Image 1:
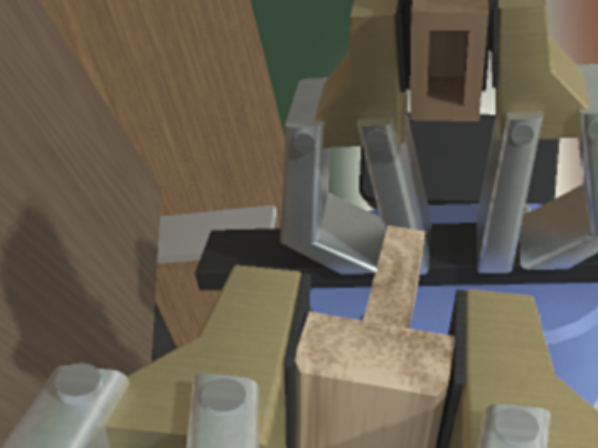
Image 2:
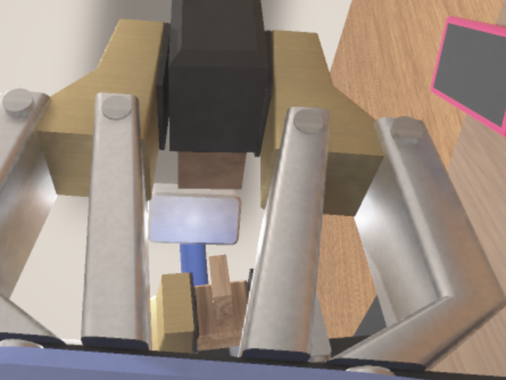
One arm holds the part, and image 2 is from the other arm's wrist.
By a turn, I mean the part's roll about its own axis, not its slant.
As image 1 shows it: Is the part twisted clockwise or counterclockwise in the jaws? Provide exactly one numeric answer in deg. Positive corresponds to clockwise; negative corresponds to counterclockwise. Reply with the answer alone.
0

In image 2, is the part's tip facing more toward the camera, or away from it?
toward

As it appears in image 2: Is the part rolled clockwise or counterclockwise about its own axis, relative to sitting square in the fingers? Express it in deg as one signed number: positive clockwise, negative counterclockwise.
0

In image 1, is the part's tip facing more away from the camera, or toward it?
away

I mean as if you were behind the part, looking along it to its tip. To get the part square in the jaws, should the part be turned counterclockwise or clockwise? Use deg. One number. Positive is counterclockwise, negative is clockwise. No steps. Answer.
0
